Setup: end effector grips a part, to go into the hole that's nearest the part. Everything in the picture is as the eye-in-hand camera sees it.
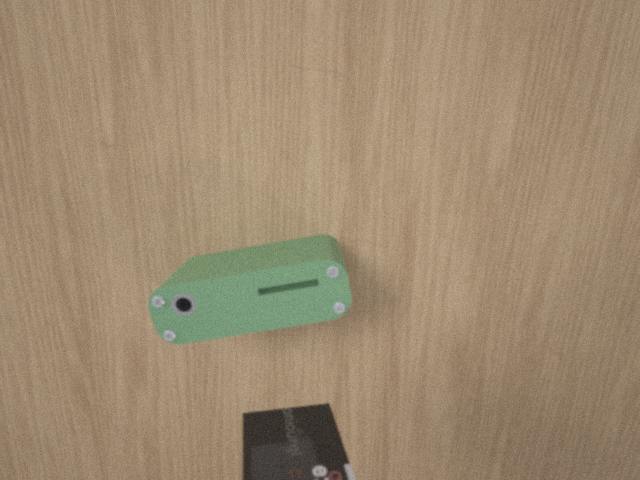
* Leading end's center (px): (286, 410)
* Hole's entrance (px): (288, 287)
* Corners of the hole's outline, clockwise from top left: (257, 288), (318, 278), (319, 285), (259, 295)
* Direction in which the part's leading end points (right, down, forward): [-0.21, -0.24, 0.95]
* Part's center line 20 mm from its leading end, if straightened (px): (279, 476)
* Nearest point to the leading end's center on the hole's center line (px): (274, 365)
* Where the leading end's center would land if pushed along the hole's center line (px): (296, 319)
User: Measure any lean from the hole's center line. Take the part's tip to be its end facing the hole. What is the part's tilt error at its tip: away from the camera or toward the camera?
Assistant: The tip is off by 4° away from the camera.
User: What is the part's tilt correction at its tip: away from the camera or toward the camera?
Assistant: The tip needs 4° toward the camera.
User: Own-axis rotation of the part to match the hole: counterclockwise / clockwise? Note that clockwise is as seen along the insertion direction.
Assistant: Counterclockwise
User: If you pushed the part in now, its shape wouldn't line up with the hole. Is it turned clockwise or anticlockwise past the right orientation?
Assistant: It's turned clockwise past it.
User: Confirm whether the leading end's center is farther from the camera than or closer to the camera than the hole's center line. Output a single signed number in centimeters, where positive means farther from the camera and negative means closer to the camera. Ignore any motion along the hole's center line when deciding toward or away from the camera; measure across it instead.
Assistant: 1.38
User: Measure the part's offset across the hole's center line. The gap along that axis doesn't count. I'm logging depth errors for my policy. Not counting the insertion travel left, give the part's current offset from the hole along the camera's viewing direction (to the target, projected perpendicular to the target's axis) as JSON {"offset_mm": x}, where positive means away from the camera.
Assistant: {"offset_mm": 13.8}
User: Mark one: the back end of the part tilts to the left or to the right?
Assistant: right
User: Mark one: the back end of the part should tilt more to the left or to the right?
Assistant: left
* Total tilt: 11 degrees
